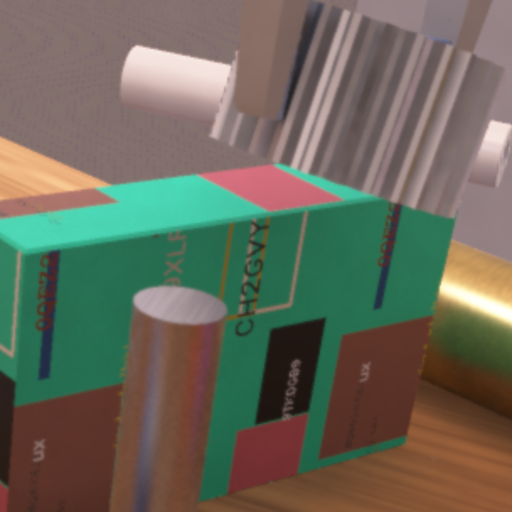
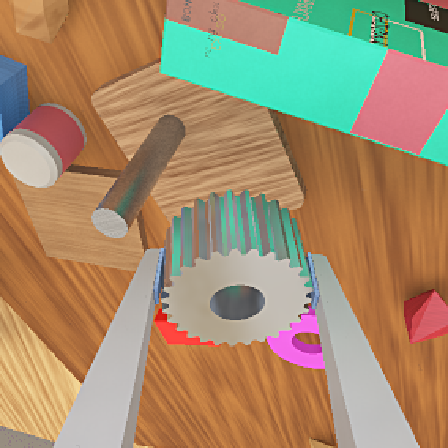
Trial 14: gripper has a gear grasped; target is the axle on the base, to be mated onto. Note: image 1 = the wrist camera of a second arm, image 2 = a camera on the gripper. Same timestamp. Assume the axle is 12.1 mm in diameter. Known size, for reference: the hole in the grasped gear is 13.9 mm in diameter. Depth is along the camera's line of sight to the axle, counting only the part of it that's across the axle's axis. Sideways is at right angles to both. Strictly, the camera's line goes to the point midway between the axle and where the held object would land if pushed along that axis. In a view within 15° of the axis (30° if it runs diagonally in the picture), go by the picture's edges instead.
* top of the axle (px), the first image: [180, 304]
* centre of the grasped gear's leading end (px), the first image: [331, 176]
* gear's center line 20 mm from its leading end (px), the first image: [379, 38]
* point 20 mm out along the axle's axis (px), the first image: [200, 150]
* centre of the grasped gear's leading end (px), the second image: [232, 244]
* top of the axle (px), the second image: [109, 223]
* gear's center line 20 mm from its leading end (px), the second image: [237, 299]
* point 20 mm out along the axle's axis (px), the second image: [81, 267]
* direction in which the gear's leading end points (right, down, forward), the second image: [-0.05, -0.73, 0.68]
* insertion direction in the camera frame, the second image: [0.25, -0.71, 0.66]
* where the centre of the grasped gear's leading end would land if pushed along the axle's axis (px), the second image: [238, 227]
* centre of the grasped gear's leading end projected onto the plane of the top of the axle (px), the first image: [322, 225]

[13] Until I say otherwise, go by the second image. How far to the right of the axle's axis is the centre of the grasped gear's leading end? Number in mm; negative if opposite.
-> 35

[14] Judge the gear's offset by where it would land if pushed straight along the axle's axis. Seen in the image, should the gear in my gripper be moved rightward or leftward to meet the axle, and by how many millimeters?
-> Leftward, 35 mm

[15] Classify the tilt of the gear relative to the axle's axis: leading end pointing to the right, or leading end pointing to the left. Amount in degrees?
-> left, 15.7°

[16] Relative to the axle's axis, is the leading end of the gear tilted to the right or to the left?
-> left

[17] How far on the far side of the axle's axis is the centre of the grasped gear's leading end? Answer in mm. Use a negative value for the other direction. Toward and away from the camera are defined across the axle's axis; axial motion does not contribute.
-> -24

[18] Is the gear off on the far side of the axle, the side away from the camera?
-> No

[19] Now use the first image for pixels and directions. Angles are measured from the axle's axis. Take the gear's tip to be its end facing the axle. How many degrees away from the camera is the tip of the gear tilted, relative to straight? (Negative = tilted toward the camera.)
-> -14.1°
